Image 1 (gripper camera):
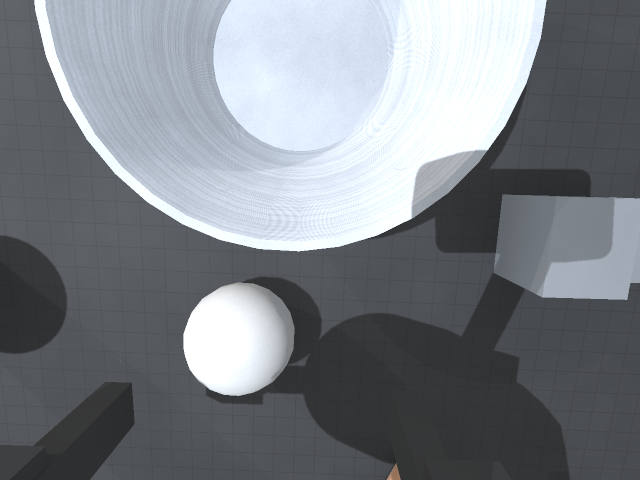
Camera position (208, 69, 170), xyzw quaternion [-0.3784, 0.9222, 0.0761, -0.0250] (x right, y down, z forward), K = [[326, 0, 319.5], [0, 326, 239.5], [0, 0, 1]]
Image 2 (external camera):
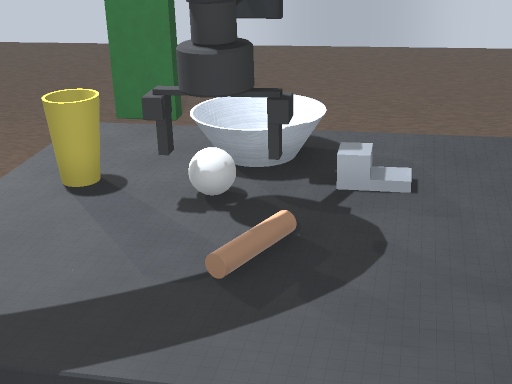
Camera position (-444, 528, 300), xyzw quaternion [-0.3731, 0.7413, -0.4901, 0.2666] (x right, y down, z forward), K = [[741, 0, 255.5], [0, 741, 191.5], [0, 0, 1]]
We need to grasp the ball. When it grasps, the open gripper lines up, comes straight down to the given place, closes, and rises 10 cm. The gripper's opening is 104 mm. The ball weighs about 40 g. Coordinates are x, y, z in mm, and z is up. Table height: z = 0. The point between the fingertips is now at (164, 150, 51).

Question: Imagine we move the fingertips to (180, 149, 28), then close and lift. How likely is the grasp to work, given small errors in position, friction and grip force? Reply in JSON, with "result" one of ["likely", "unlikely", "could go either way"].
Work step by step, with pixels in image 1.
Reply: Open fingertips: (135, 347) and (356, 354)
Their height above the table: 28 mm
Way in: clear.
The fingers overlap it by 23 mm from their tips.
Width at the pads: 49 mm
Once gripped, the pads press on it about 10° from head-on.
Weight: about 40 g
Center of mass: (241, 336), 6 mm horizontally from the middle of where it's gripped
The pads can hold that.
Answer: {"result": "likely"}

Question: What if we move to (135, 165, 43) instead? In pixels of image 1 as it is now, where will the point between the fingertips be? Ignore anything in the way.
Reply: (287, 457)

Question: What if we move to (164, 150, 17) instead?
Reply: (274, 363)

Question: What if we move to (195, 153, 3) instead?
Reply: (232, 315)

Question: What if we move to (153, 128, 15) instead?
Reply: (318, 346)
